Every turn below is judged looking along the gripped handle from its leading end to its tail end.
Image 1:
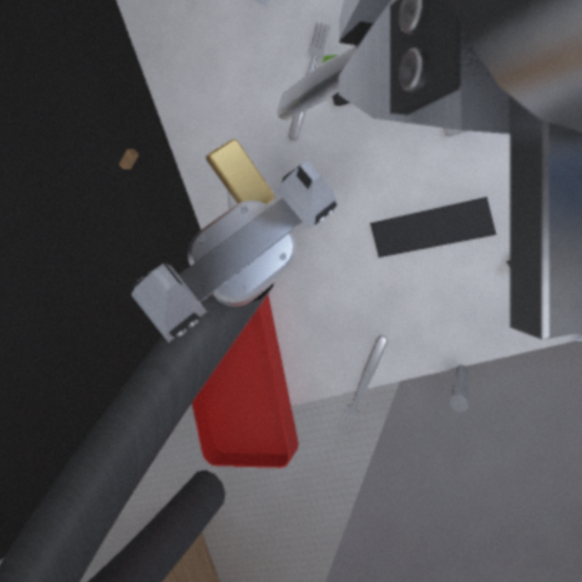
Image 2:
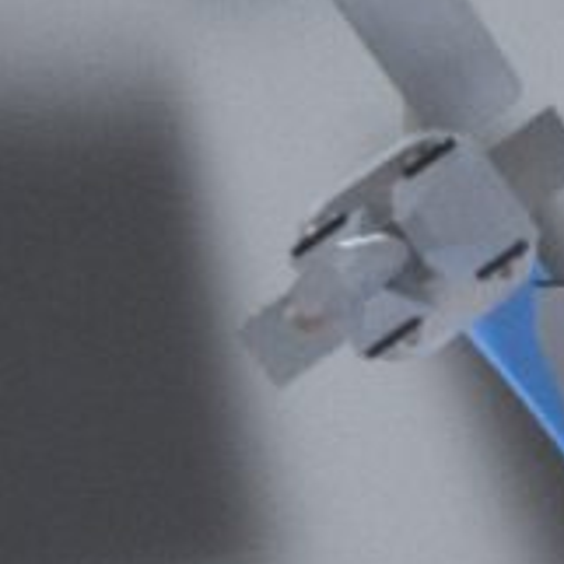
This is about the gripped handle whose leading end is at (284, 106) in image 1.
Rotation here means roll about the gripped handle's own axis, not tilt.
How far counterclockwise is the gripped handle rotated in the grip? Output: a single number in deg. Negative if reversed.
17.1
